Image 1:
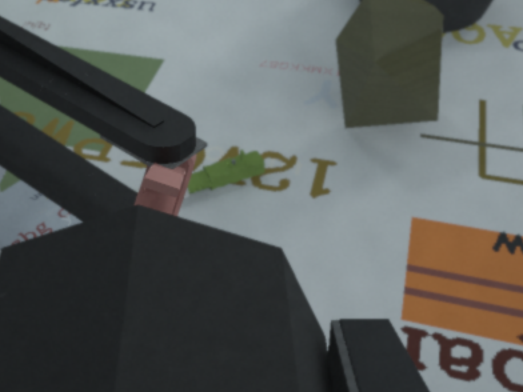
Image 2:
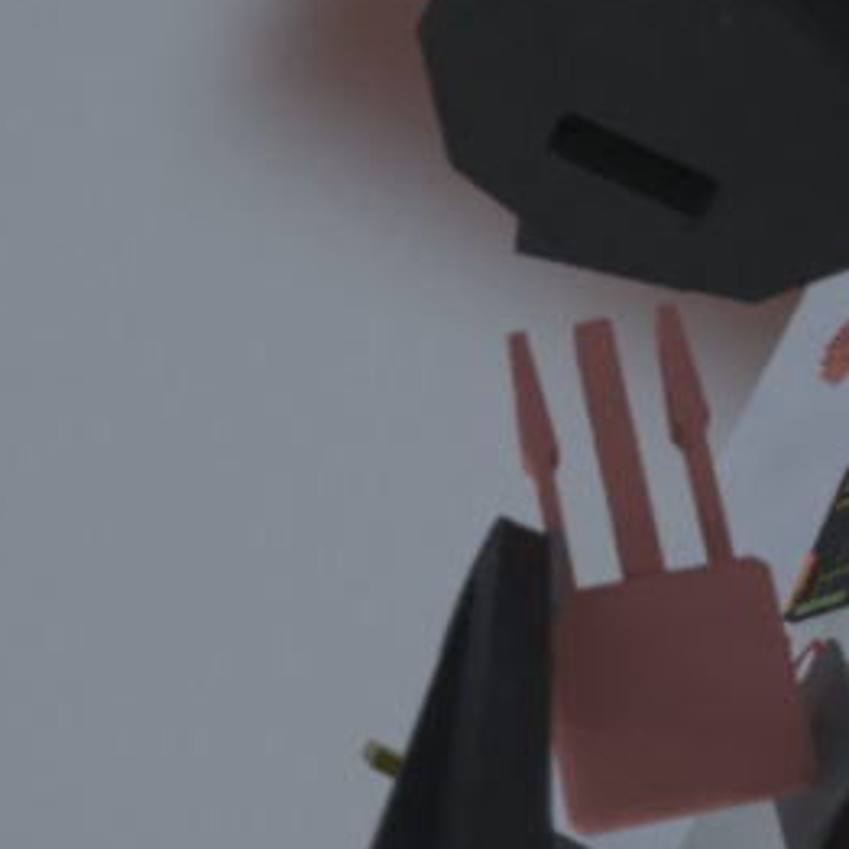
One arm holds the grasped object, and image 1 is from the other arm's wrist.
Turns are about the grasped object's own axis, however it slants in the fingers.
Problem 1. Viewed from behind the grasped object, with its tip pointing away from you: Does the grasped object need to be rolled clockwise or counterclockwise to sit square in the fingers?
clockwise
